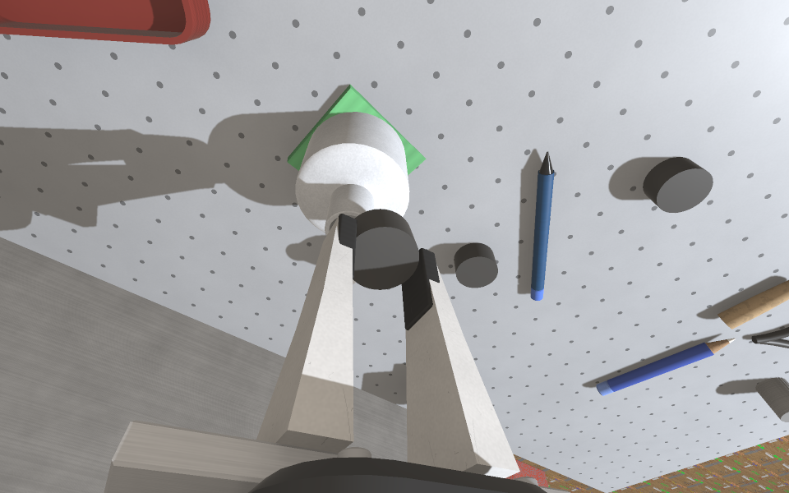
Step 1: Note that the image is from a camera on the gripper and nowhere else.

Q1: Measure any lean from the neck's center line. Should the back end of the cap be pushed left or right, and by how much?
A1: Left, 5.5°
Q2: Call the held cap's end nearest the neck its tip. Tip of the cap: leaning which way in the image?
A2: Left
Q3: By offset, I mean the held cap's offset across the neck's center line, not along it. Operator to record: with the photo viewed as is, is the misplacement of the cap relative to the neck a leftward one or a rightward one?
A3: Rightward
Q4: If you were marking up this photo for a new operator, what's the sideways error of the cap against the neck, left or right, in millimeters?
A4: Right, 11 mm
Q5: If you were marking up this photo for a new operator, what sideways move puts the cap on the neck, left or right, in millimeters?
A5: Left, 11 mm
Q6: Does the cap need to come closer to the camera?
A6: No.
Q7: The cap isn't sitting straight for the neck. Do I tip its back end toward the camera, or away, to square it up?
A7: Away
